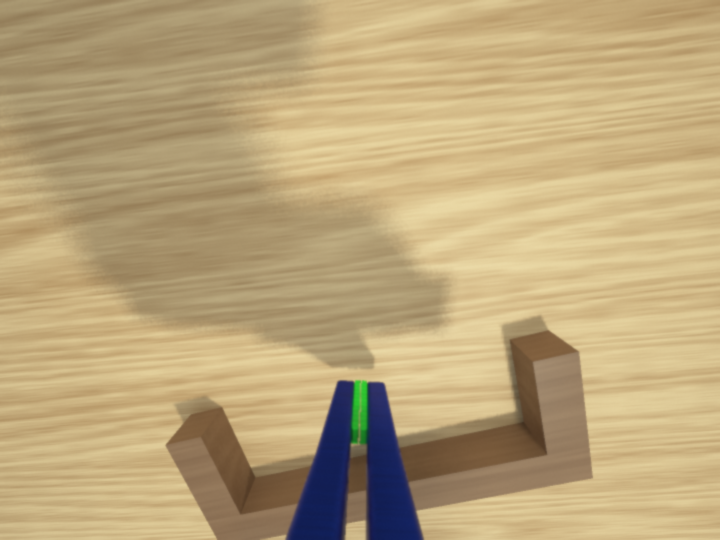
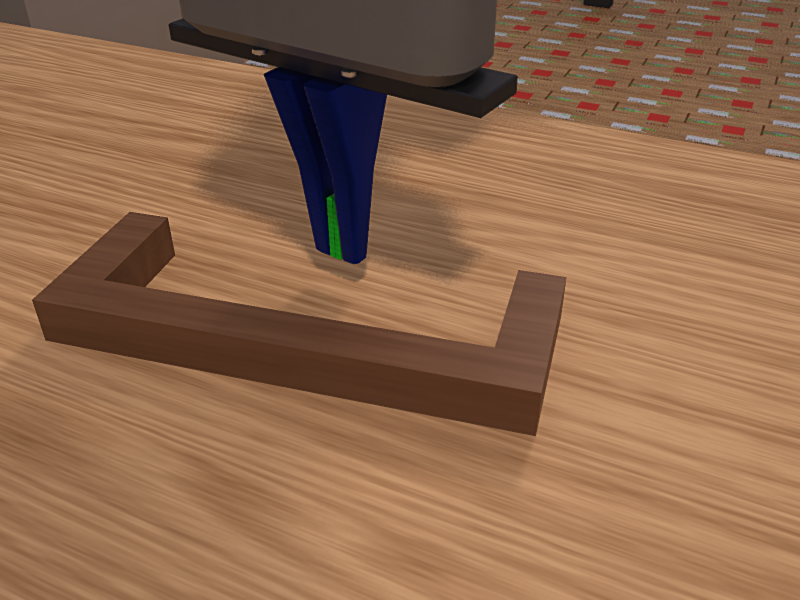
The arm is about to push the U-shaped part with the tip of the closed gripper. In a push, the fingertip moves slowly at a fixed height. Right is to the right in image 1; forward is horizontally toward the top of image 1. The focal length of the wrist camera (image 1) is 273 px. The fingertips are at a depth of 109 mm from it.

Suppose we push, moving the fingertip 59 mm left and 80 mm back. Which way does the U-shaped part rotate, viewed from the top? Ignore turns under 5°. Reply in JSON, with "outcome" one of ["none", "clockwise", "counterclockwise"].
{"outcome": "counterclockwise"}

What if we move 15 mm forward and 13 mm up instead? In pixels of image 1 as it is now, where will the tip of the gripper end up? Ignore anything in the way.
(360, 371)

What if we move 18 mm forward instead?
(360, 345)
